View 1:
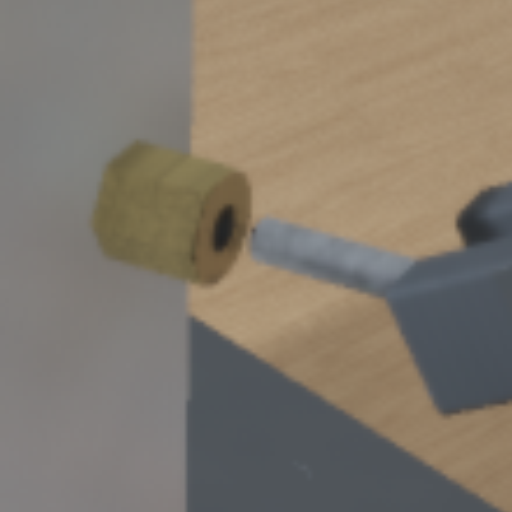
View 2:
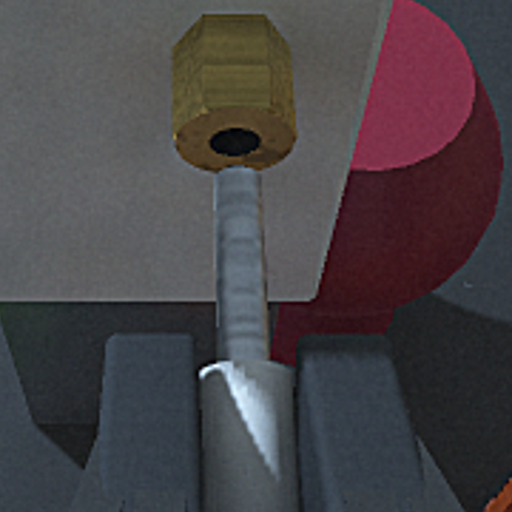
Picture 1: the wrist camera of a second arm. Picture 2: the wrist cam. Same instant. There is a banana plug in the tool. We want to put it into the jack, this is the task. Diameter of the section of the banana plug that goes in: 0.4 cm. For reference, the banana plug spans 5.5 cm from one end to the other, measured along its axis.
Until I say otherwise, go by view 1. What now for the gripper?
It's lined up and straight, so push it straight in.

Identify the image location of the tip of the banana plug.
(255, 237)

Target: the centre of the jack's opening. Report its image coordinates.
(223, 228)

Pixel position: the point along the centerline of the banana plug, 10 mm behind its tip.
(360, 267)

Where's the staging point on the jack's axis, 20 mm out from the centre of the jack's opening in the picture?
(434, 290)

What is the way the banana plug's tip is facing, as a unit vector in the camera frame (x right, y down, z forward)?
[-0.89, -0.28, 0.35]

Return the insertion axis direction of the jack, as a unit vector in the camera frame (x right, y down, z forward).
[-0.89, -0.28, 0.35]

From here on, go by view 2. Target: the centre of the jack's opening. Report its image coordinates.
(234, 142)

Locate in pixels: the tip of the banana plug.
(237, 173)

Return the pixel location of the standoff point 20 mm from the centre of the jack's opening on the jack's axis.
(243, 363)

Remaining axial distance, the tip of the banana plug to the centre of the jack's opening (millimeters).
3 mm

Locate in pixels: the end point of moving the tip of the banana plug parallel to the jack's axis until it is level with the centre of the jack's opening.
(235, 142)

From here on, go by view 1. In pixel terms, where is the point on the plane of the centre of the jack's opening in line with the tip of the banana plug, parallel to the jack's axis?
(223, 227)
